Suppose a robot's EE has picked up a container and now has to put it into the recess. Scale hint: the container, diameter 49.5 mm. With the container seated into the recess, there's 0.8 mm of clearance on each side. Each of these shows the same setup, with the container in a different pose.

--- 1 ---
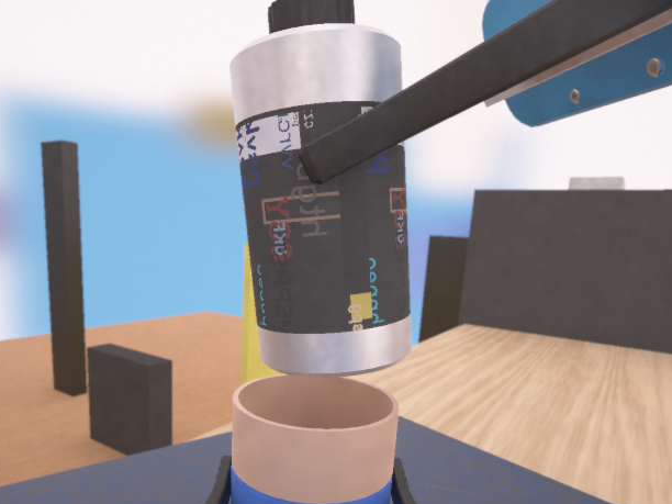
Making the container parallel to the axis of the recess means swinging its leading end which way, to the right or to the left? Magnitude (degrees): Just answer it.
left, 8 degrees
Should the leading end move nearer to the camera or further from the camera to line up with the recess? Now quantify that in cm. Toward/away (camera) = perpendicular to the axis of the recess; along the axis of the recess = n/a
nearer, 0.34 cm
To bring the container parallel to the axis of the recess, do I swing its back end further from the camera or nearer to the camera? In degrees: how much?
further, 1 degree
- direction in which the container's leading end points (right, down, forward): [0.09, 0.97, 0.23]

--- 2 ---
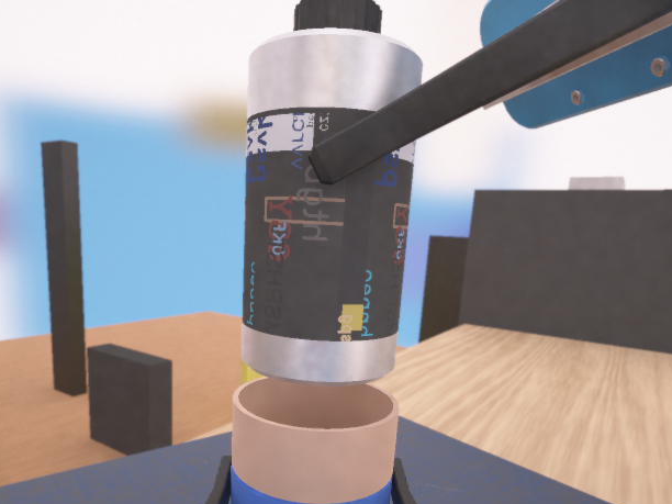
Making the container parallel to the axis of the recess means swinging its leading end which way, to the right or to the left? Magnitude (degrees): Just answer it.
0 degrees
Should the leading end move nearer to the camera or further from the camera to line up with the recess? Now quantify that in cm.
0.00 cm
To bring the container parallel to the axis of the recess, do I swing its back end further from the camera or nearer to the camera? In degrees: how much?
0 degrees
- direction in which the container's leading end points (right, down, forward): [-0.05, 0.97, 0.22]

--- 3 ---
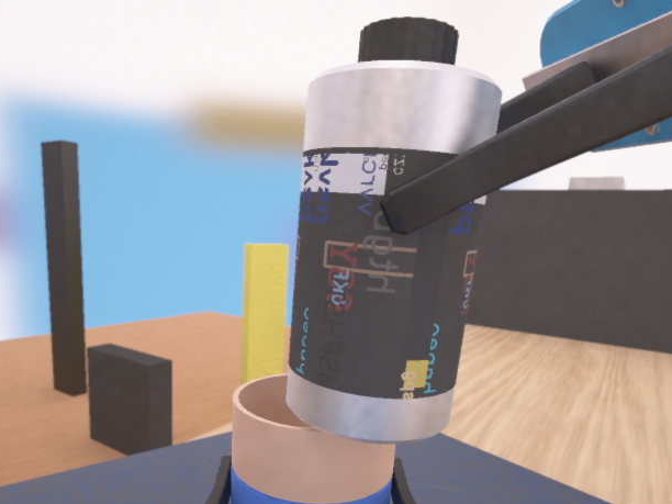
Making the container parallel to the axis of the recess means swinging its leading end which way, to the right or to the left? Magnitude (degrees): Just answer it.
right, 2 degrees
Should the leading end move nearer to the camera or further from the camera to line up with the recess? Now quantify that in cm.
further, 1.09 cm
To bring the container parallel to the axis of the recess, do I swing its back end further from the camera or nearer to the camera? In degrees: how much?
further, 2 degrees
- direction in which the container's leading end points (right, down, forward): [-0.07, 0.97, 0.25]
